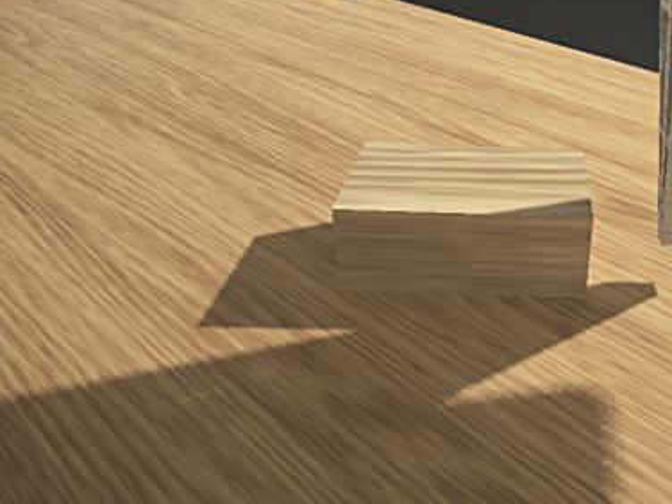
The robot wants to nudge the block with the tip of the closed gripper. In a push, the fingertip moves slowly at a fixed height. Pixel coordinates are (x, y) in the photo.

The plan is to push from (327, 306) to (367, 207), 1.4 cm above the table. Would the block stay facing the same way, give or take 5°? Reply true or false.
false
